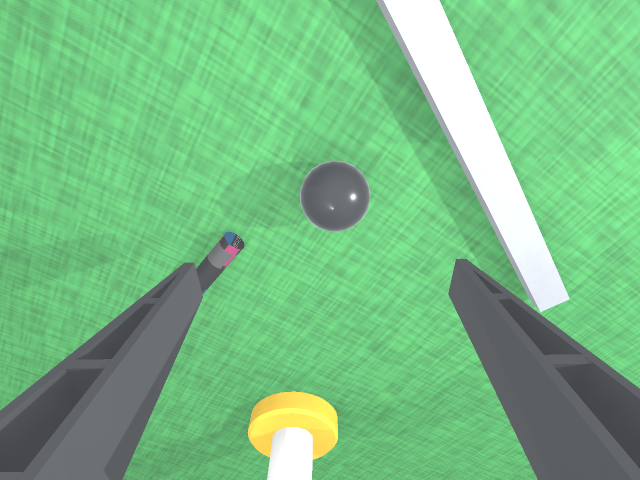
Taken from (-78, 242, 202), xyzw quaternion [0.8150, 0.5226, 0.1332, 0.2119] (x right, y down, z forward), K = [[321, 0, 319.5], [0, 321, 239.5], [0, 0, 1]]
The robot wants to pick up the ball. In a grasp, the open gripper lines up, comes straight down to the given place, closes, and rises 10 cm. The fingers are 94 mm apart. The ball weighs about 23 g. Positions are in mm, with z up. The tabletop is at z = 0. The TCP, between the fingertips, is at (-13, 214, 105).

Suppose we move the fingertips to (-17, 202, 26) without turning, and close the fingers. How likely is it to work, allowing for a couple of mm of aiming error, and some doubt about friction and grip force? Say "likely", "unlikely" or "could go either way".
could go either way

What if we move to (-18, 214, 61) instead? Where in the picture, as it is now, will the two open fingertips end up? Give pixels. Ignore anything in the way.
(223, 220) and (417, 217)
